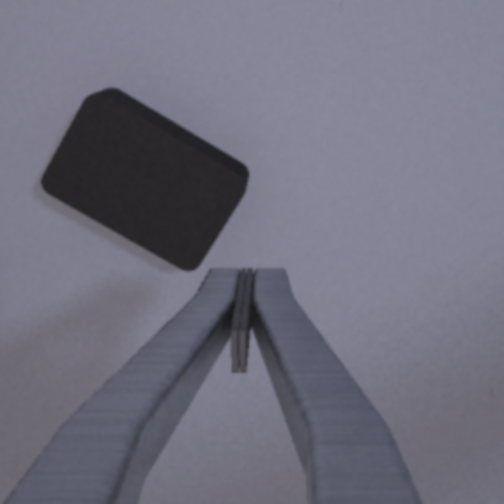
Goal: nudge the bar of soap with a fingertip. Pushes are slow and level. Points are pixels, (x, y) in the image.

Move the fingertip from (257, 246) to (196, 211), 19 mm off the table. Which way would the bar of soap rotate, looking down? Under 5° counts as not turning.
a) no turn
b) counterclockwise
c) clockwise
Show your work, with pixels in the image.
In the image, it goes mostly left.
The center of mass is at (149, 178). Projected to the push's height, it's at (146, 182).
The push's line passes through the center of mass.
Pushing left, through the center of mass, slides it with almost no turn.
Answer: a
